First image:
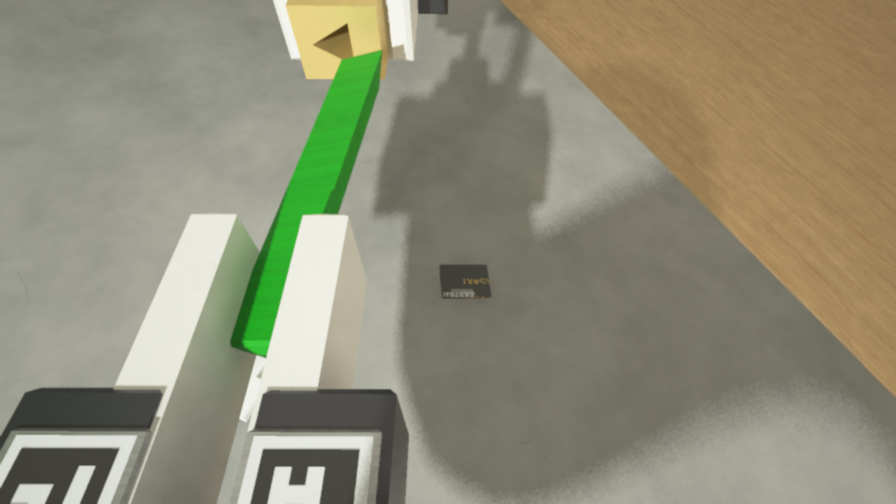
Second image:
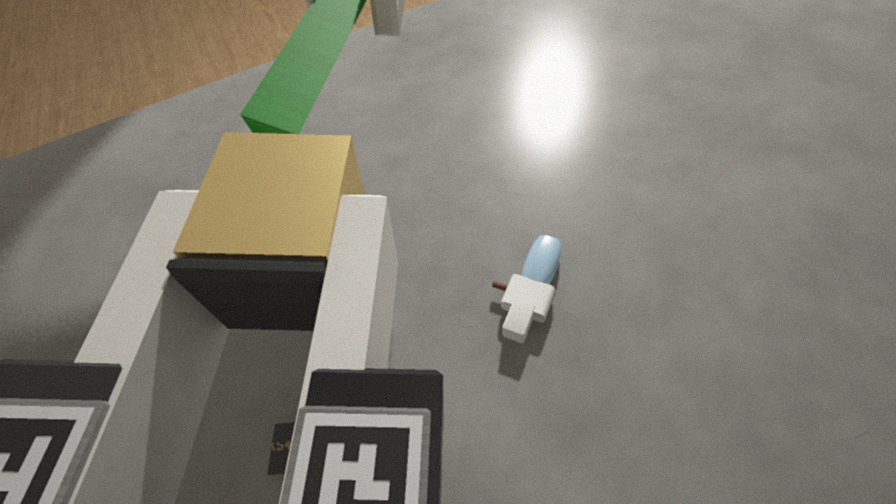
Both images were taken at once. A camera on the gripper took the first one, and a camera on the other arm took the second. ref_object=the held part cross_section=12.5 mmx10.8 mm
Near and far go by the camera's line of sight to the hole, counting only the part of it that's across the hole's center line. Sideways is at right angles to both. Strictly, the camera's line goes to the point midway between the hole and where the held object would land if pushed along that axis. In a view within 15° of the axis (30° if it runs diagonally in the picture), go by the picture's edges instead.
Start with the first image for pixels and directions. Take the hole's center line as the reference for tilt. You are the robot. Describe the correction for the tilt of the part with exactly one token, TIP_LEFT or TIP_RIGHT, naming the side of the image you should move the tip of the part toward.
TIP_LEFT
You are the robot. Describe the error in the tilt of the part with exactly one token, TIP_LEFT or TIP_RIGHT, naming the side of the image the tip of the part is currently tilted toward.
TIP_RIGHT
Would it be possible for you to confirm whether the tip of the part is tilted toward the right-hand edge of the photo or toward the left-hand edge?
It is tilted toward the right-hand edge.
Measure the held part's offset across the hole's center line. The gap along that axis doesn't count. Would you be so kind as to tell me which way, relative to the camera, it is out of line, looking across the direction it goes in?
Toward the camera
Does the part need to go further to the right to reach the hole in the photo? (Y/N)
N
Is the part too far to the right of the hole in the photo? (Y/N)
Y
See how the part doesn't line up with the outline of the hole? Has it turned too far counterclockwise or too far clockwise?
clockwise
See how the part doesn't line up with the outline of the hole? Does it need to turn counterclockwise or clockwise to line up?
counterclockwise
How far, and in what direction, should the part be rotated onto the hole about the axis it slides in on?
11 degrees counterclockwise
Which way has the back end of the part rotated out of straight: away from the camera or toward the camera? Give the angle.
Away from the camera, 5°
